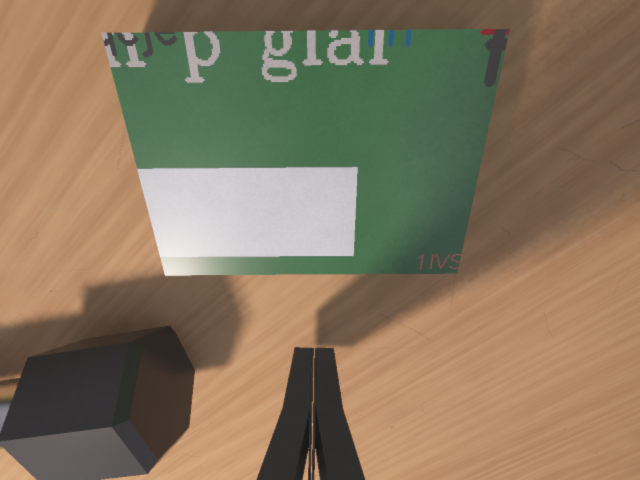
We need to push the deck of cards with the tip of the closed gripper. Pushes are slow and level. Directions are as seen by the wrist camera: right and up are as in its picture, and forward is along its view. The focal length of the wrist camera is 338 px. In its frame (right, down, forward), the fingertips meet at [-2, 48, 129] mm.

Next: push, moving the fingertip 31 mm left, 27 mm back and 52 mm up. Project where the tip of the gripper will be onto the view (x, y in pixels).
[209, 227]

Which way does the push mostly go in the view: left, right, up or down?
up

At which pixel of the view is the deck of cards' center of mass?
[309, 163]

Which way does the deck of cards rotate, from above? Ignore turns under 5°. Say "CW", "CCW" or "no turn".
CW
